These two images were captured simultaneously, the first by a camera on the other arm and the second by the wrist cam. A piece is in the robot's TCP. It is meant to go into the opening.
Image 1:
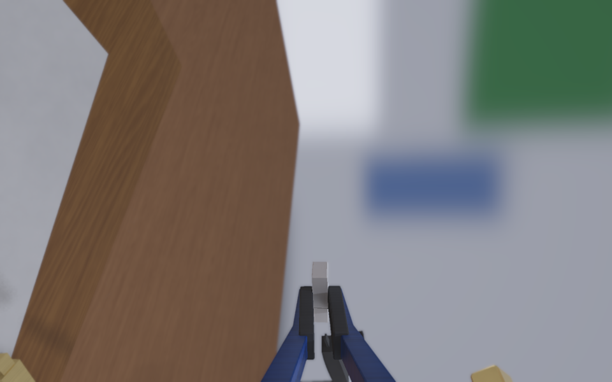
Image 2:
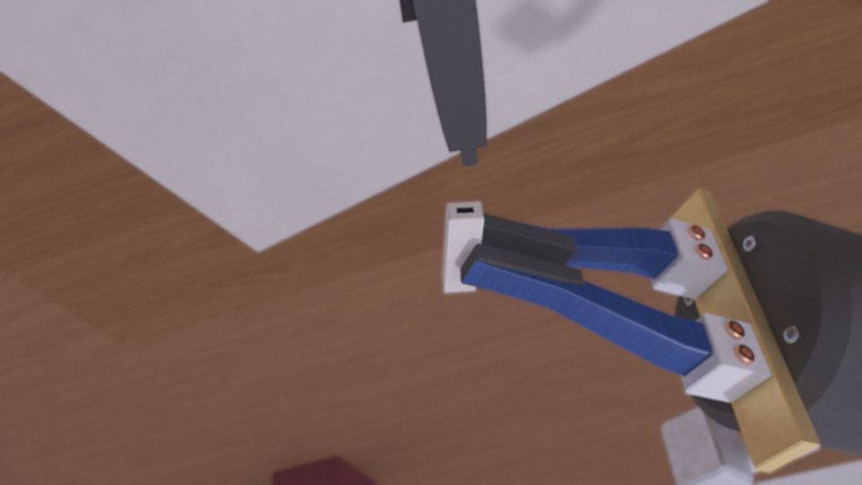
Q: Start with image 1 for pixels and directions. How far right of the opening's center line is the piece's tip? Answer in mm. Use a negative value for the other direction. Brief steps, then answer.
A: Tip at (325, 335), opening at (321, 314)
Gap along the axis ≈ 17.1 mm
Pushed straight in, it lands at (324, 314)
Its miss has a component of 3.2 px right
Scale that way ≈ 2.16 px/mm
Offset = 3.2 / 2.16 = 1.5 mm
Final answer: 1.5
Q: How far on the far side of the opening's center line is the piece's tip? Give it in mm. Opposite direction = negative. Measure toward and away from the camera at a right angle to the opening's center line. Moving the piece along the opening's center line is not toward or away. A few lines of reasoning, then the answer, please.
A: Image 1: tip at (325, 335), opening at (321, 314)
Image 2: tip at (470, 164), opening at (465, 210)
Let g be the gap along the axis, d the offset away from image 1's camera, and s the offset to the right in image 1
s ≈ 1.5 mm
In image 1 it looks 10.0 mm out along the axis: 0.58 g - 0.81 d + 0.01 s = 10.0
In image 2 it looks 0.3 mm across the axis (right is positive): -0.99 d + 0.13 s = 0.3
Solving: g = 17.1 mm, d = -0.1 mm
Final answer: -0.1
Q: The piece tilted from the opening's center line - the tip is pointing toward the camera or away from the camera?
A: Toward
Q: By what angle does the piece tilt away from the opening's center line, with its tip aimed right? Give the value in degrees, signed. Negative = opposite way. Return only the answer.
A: -9
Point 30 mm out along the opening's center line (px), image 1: (322, 350)
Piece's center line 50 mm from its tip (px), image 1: (338, 369)
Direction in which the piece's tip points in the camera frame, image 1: [-0.20, -0.67, -0.71]
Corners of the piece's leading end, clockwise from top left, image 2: (465, 164), (475, 162), (475, 165), (465, 166)
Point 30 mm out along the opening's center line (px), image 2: (473, 116)
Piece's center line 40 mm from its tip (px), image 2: (449, 29)
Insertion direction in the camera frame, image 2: [-0.02, 0.65, 0.76]
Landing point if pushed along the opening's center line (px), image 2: (466, 214)
